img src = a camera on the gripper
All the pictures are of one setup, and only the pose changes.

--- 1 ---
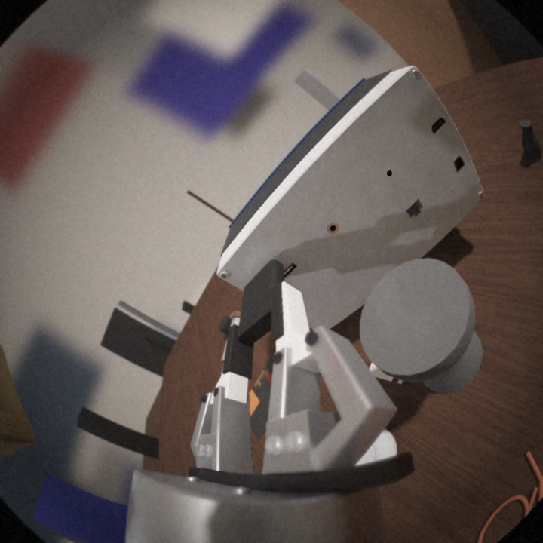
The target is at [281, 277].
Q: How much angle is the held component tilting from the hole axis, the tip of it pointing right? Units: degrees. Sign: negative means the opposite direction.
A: 0

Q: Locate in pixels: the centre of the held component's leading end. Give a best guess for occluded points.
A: [263, 270]

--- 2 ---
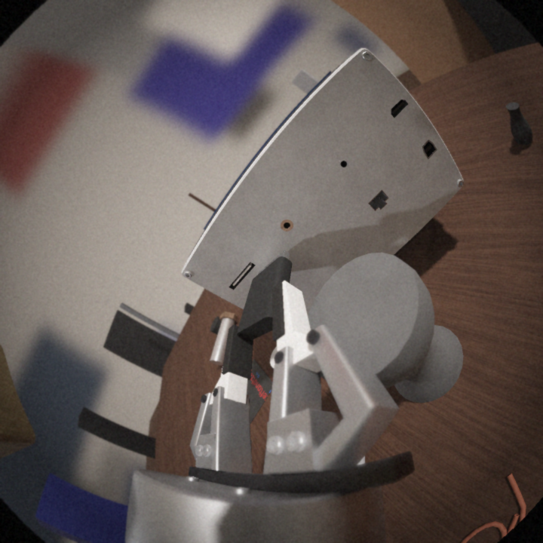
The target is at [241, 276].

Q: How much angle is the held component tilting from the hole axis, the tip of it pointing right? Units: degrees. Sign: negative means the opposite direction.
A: 8

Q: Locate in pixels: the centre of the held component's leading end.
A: [273, 263]

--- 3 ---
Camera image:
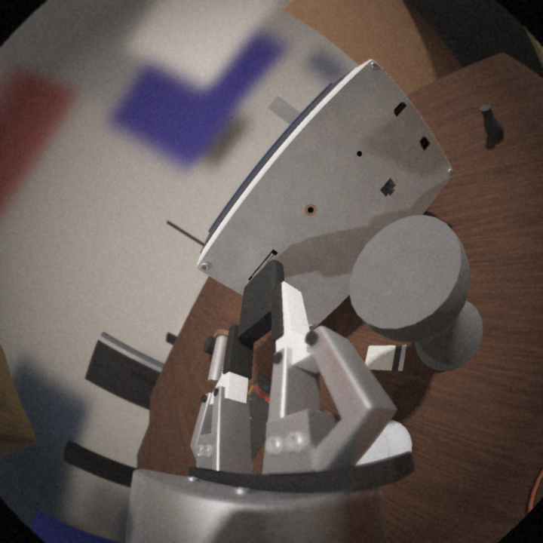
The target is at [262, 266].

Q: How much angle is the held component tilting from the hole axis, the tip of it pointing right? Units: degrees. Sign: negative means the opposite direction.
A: 7

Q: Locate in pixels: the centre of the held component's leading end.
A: [263, 270]

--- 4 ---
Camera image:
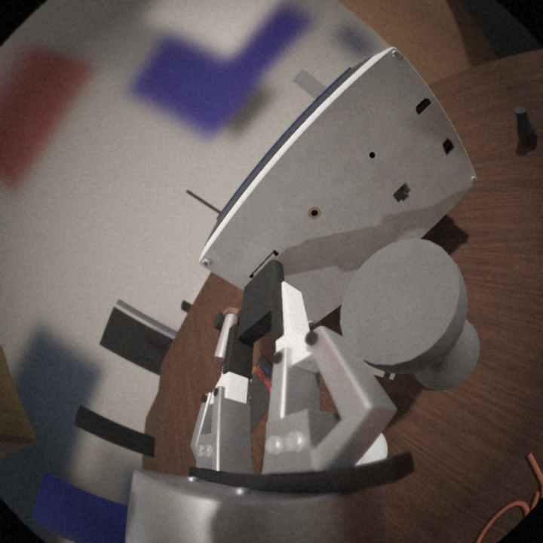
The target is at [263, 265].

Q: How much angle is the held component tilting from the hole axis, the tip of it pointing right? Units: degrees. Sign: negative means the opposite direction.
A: 0

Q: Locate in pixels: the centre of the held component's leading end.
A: [263, 270]

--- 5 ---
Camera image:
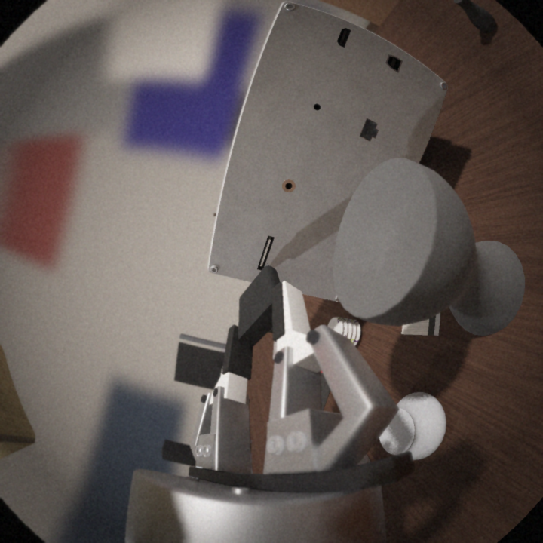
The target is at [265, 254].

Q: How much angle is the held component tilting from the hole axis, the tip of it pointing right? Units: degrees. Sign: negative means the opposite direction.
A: -5

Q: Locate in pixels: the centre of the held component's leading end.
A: [257, 280]

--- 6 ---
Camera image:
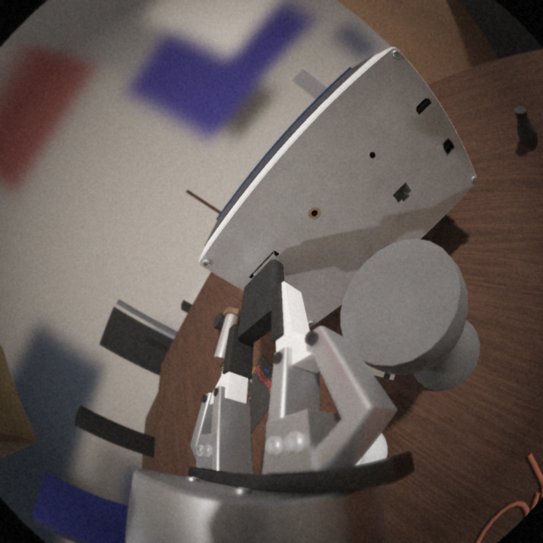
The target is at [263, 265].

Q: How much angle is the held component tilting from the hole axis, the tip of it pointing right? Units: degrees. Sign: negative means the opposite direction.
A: 0

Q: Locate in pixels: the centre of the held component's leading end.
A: [263, 270]

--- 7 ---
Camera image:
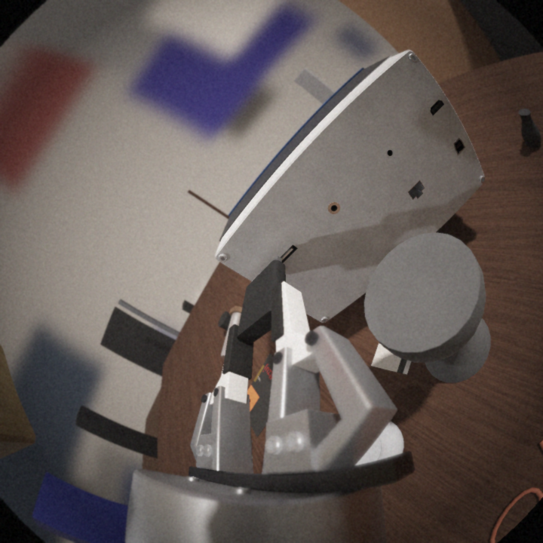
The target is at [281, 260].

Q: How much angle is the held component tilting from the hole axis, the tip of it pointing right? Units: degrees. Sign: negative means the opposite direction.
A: 2

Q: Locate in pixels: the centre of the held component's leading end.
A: [265, 270]
